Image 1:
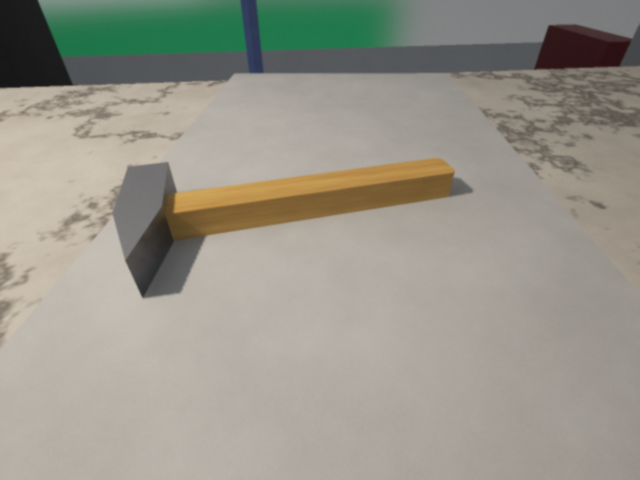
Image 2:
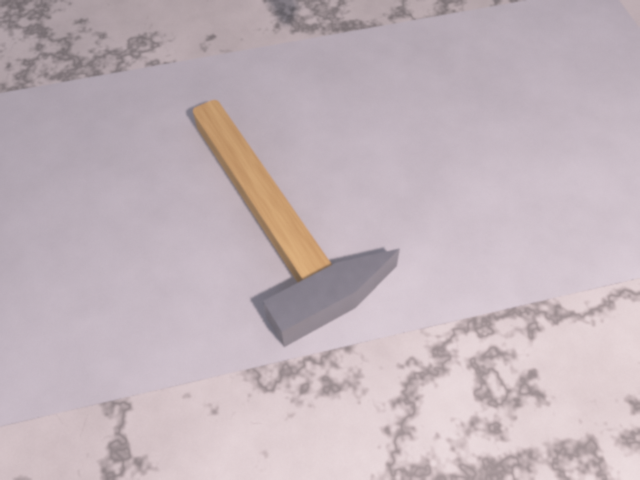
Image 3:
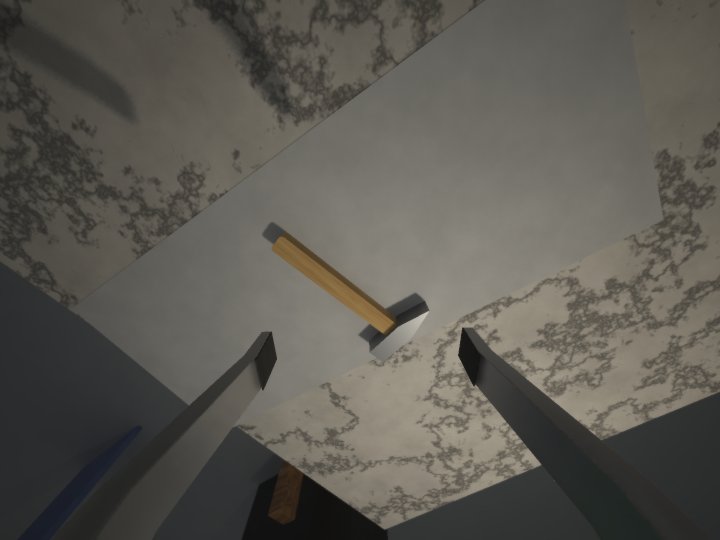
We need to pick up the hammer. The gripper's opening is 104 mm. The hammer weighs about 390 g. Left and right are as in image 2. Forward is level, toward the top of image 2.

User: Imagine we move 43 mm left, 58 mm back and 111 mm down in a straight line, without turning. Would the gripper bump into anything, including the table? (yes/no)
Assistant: no
